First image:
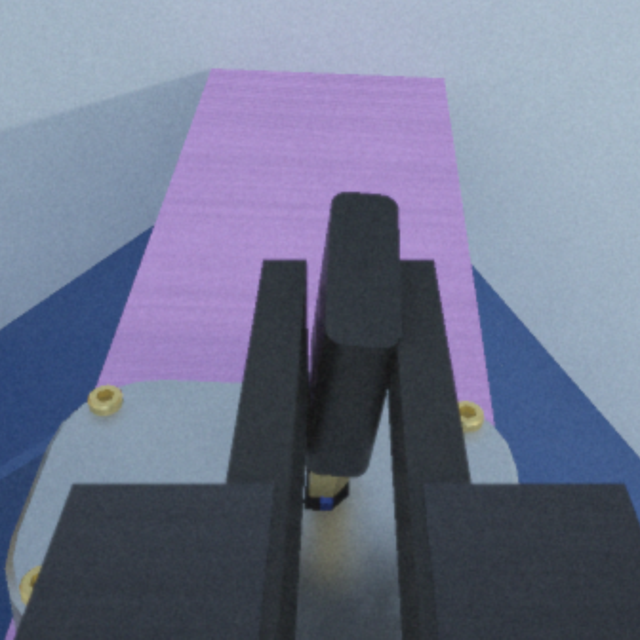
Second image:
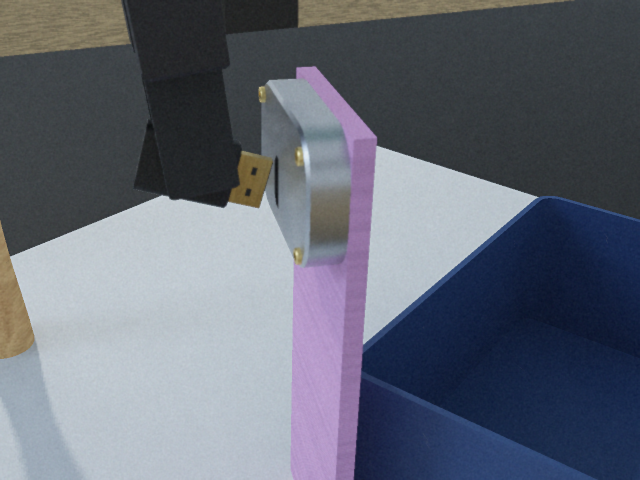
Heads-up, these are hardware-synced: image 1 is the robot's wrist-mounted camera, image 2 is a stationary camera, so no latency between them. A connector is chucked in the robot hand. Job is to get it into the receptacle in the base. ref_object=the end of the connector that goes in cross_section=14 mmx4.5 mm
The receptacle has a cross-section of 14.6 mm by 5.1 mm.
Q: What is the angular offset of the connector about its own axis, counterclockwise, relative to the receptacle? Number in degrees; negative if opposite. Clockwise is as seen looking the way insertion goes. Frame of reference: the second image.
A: 1
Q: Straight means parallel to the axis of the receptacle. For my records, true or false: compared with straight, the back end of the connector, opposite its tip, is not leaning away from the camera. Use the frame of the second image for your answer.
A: True
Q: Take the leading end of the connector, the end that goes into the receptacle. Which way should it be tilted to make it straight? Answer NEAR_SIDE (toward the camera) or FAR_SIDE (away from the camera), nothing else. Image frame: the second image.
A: NEAR_SIDE
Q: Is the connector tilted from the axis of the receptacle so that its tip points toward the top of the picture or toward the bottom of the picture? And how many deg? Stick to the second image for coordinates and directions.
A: 17 degrees down
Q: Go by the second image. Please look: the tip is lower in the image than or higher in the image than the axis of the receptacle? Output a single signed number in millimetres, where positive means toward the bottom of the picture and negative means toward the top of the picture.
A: 0.2
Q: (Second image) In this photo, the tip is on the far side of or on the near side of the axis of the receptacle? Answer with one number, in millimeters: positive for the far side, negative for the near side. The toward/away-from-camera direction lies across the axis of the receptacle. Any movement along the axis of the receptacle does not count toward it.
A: 0.2
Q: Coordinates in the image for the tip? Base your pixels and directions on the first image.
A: (330,440)
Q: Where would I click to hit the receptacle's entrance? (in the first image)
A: (328,460)
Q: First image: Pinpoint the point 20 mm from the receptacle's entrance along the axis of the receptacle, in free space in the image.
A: (333,327)
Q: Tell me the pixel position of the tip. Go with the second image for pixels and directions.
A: (265,182)
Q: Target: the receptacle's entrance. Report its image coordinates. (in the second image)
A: (276,180)
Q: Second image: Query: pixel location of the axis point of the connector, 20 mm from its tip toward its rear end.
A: (192,166)
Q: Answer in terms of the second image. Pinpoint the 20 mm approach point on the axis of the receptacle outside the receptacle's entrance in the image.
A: (202,186)
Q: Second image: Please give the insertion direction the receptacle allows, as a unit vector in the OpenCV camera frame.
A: [0.97, -0.10, 0.23]
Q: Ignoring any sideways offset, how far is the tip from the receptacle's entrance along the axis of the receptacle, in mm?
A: 3.0 mm
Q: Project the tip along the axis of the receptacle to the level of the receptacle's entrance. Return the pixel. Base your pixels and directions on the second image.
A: (276,181)
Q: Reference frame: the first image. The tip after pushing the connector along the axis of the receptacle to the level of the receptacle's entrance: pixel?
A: (330,458)
